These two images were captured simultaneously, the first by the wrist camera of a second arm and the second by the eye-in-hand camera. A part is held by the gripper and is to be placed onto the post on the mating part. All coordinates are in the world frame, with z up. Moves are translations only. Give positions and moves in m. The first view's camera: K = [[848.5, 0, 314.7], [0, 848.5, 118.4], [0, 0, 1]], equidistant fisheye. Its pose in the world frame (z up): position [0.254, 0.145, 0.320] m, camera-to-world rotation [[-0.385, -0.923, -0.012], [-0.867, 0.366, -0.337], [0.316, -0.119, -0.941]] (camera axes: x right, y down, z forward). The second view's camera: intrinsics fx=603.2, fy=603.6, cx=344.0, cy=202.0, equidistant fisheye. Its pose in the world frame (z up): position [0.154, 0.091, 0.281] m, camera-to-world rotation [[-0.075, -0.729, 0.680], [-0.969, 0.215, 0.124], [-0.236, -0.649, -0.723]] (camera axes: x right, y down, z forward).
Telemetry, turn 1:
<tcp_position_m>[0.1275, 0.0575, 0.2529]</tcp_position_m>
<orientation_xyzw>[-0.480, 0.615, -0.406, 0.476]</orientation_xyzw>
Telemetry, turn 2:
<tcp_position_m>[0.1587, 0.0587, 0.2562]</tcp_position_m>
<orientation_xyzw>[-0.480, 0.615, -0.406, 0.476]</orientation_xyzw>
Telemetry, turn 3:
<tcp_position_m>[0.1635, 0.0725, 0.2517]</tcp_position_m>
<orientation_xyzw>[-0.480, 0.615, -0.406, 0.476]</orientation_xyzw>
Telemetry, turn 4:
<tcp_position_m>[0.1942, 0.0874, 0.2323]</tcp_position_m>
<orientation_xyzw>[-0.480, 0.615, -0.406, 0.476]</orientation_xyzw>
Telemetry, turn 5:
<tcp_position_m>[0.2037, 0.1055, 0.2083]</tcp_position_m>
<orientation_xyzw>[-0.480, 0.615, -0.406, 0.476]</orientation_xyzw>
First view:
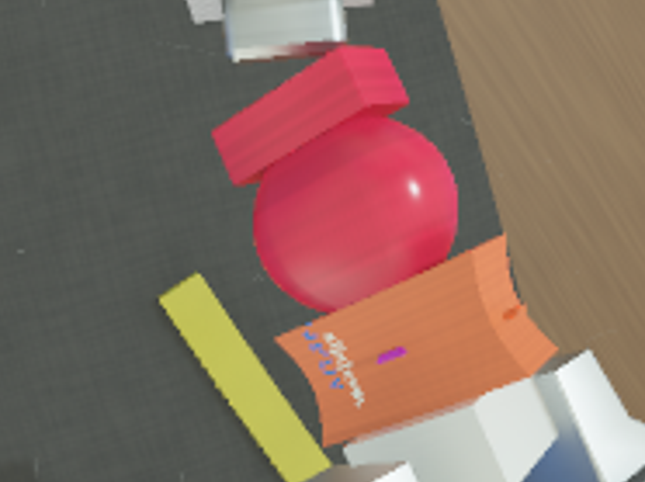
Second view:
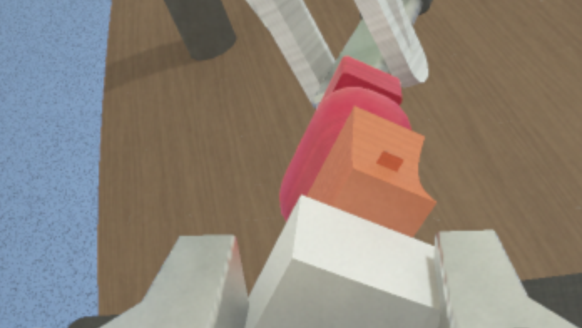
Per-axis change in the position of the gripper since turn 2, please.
[0.0450, 0.0468, -0.0479]
